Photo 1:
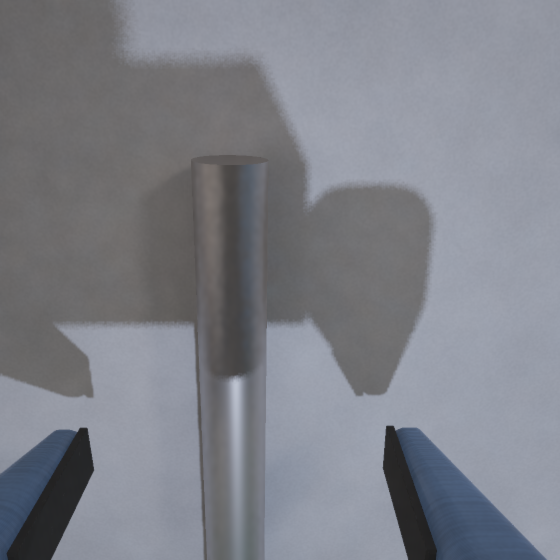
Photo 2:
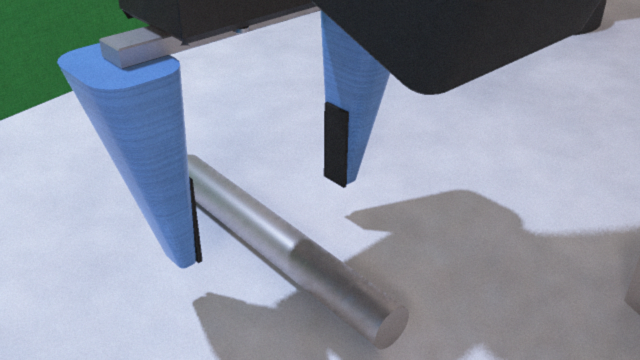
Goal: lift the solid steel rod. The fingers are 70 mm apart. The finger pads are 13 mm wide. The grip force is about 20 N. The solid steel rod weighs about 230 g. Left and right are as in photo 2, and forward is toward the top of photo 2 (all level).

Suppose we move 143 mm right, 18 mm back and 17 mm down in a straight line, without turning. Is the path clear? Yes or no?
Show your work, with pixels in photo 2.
Path of the gripper's tip: [268, 215] to [639, 280]
Height above the table: 20 mm to 3 mm
After 49 mm, a finger hits the solid steel rod at [336, 285].
Answer: No
